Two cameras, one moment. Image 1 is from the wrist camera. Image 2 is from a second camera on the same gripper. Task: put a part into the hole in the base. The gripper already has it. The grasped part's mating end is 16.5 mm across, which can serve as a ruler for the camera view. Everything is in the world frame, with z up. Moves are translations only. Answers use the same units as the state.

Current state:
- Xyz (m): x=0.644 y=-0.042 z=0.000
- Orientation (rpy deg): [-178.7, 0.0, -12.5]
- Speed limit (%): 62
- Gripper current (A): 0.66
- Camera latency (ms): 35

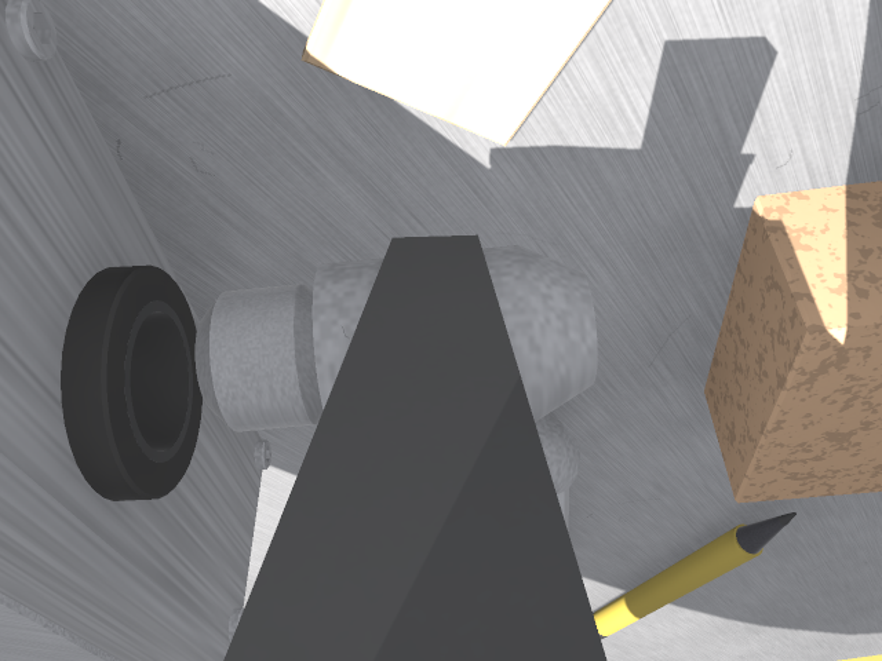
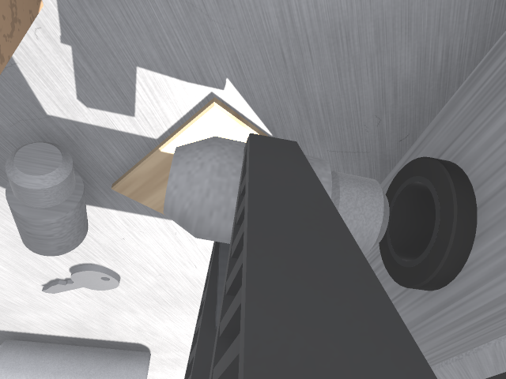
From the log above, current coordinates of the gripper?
x=0.644 y=-0.042 z=0.000

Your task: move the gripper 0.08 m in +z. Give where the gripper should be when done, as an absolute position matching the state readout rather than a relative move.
x=0.644 y=-0.042 z=0.080
